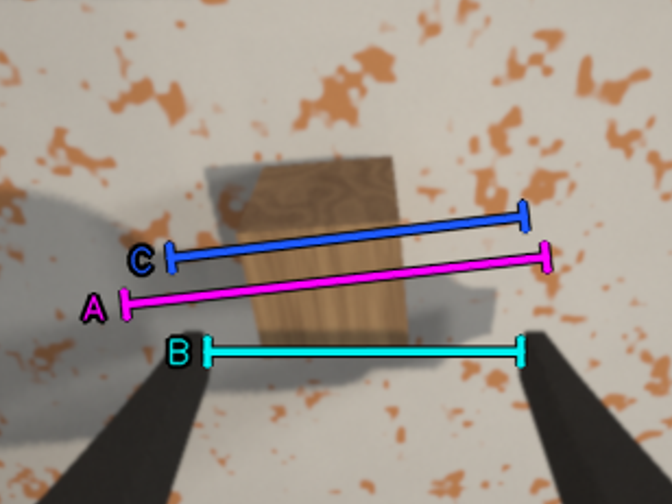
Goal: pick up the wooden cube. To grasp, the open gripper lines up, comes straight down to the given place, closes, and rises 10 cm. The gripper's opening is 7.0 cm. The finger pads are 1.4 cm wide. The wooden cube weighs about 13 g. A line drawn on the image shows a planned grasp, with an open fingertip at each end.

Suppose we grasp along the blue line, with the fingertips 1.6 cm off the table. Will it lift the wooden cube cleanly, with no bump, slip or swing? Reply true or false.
true
